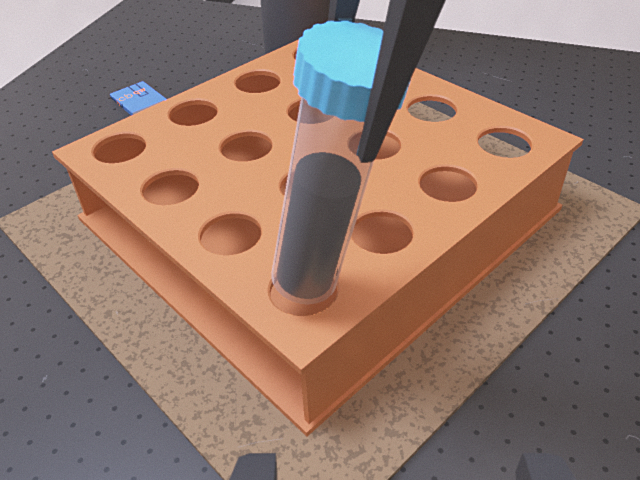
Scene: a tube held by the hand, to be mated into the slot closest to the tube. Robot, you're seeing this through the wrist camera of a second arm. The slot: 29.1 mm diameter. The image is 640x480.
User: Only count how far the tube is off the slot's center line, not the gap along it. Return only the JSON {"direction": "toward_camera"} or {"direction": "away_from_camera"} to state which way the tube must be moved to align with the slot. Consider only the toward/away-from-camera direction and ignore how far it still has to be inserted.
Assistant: {"direction": "away_from_camera"}

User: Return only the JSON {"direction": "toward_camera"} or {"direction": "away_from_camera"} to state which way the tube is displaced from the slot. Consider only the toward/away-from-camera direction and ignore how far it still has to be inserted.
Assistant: {"direction": "toward_camera"}

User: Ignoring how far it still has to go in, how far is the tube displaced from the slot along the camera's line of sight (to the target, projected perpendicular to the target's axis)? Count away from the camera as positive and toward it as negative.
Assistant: -5 mm

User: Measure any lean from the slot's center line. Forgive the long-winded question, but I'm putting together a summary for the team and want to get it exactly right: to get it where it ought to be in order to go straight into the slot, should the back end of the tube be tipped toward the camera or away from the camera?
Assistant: Away

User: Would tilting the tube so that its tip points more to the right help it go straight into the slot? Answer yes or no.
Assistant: yes

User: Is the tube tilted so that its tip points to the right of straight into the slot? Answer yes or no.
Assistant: no
